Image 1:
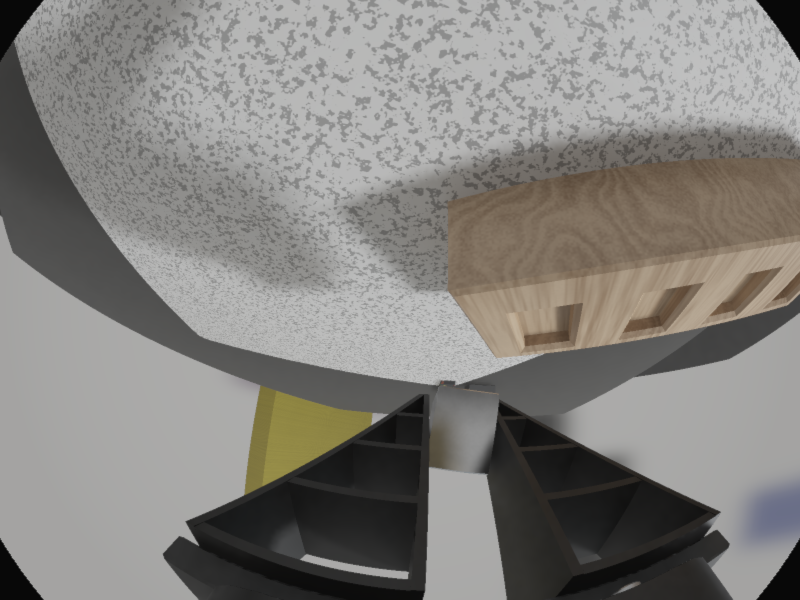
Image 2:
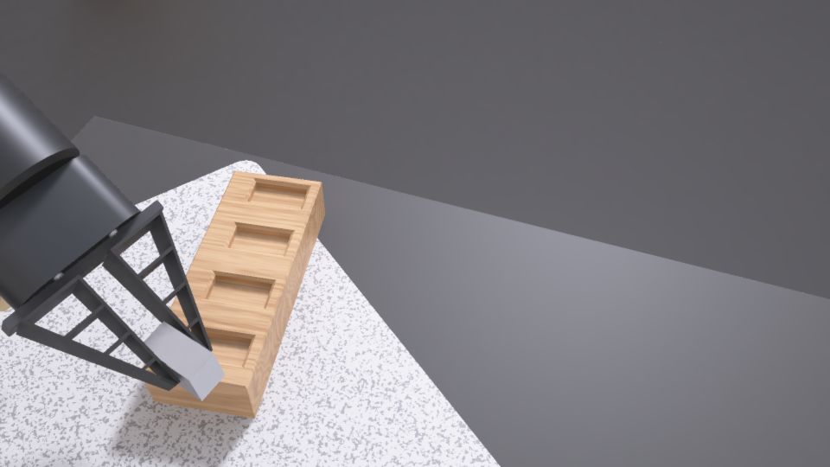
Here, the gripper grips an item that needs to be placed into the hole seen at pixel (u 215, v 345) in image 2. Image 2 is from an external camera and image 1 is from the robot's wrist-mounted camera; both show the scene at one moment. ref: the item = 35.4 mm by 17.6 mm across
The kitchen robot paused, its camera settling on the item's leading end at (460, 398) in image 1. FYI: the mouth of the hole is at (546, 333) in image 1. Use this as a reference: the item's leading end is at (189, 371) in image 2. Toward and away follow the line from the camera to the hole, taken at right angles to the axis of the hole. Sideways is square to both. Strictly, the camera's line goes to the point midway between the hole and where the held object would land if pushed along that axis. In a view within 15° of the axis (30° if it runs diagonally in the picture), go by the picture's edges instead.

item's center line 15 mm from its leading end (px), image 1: (453, 442)
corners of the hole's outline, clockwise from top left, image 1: (513, 315), (576, 306), (570, 345), (525, 351)
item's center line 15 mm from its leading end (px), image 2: (181, 357)
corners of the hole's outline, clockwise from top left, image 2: (190, 327), (251, 337), (241, 364), (179, 354)
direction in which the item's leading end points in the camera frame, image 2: [0.06, 0.60, 0.80]
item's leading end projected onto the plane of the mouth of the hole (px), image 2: (196, 391)
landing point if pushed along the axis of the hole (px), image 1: (462, 342)
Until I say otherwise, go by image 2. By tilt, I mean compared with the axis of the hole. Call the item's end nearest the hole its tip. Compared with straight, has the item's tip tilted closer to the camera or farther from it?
Farther from the camera.
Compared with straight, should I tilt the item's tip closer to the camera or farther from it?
Closer to the camera.
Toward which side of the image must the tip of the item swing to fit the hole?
Left
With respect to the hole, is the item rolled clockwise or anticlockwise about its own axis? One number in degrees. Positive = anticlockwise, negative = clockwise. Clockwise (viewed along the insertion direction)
-25
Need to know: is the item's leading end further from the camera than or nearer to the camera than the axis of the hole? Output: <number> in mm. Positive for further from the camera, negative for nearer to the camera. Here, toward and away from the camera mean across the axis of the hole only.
-24.8
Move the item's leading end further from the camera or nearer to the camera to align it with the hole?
further
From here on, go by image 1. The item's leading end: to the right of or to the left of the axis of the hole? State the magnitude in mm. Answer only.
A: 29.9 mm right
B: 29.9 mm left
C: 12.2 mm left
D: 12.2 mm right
B
